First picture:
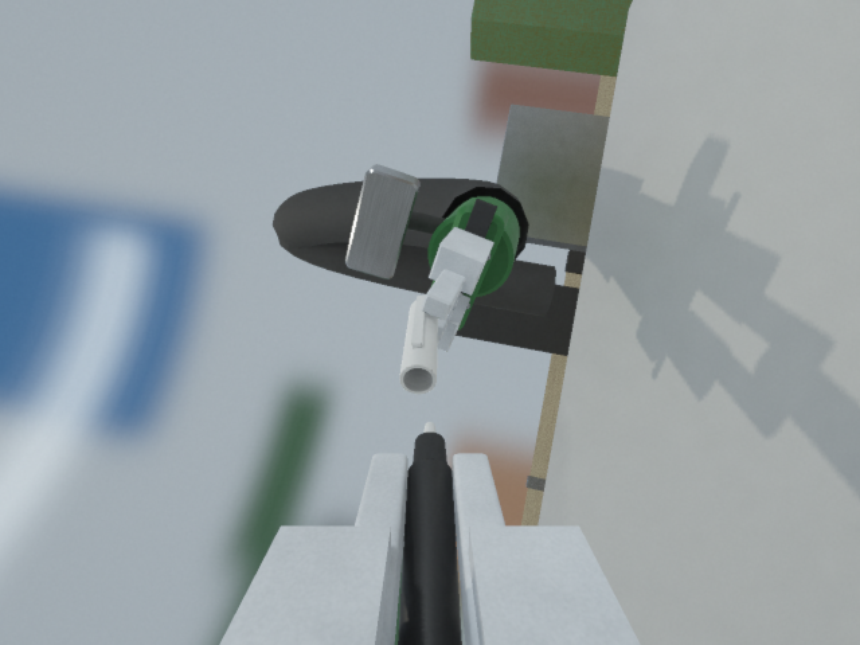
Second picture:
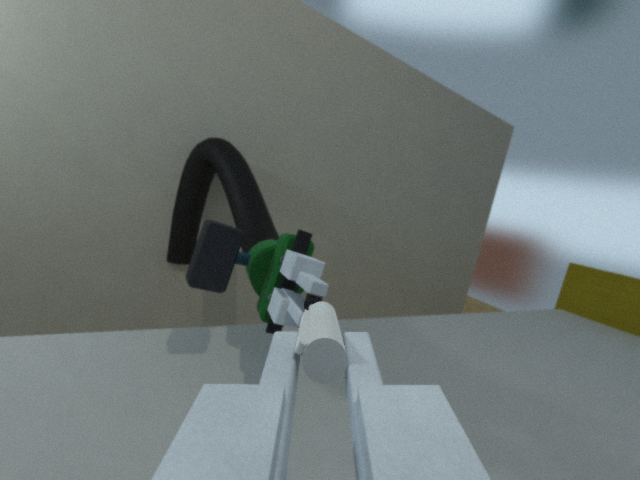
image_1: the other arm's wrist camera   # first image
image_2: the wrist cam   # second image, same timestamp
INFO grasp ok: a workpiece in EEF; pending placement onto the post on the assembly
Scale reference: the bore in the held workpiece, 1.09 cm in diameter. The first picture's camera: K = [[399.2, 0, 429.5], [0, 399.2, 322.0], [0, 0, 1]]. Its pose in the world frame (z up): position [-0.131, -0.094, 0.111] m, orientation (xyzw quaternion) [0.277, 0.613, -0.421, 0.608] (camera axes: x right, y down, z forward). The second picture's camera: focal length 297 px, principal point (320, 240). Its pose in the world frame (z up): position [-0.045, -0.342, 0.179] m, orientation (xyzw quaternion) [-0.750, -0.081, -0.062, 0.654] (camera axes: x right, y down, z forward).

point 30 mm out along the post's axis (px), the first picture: (429, 365)
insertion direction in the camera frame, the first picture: [0.00, 0.52, -0.86]
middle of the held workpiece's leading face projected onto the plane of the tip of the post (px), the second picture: (321, 305)

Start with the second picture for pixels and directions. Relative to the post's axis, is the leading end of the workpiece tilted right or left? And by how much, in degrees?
left, 1 degree

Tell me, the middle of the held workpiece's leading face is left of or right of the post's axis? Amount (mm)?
right, 5.2 mm

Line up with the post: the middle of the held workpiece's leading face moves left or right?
left
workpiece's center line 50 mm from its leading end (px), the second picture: (324, 356)
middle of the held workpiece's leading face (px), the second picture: (321, 315)
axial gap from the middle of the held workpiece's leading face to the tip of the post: 26.4 mm
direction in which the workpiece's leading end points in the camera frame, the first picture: [-0.03, 0.49, -0.87]

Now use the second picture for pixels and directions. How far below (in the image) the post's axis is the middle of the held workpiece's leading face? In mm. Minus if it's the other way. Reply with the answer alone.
-2.9

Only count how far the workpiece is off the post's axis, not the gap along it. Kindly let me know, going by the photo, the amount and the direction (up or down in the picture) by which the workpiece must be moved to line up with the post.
Down, 2.9 mm
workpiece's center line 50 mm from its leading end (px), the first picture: (423, 314)
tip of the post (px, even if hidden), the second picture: (312, 310)
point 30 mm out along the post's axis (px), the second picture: (310, 323)
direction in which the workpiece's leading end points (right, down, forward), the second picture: [-0.01, 0.00, 1.00]
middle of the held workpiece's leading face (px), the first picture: (418, 380)
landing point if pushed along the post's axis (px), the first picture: (415, 435)

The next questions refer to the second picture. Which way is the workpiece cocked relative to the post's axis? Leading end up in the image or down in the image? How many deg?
up, 2 degrees

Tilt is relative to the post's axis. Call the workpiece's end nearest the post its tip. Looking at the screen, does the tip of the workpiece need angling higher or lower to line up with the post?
Lower
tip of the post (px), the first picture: (429, 425)
